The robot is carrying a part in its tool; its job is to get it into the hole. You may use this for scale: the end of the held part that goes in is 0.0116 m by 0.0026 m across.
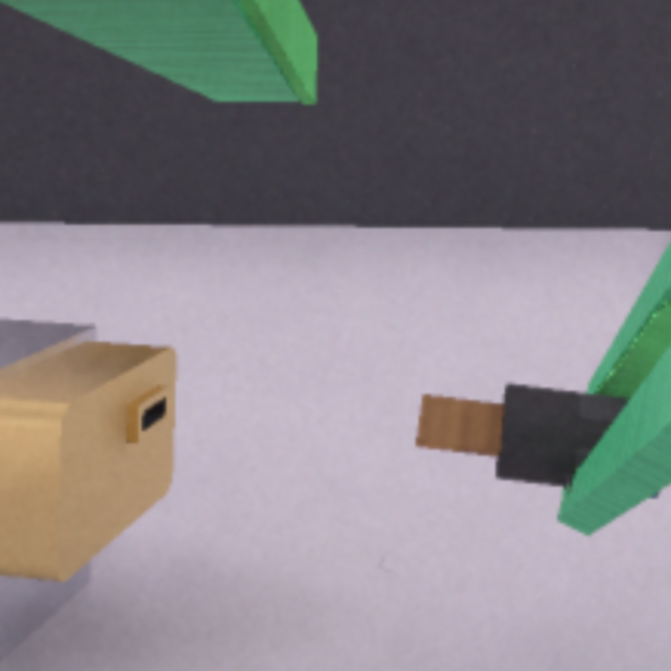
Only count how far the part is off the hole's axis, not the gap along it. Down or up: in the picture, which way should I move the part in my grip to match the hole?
down
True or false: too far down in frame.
False
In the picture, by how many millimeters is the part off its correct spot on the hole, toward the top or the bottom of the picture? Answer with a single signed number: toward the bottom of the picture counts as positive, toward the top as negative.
-2.9 mm
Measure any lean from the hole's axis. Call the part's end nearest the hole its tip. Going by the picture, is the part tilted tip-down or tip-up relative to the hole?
tip-up
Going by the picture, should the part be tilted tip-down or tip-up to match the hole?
tip-down
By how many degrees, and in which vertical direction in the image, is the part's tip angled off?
3° up
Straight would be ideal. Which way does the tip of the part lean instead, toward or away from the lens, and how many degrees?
Toward the lens, 8°
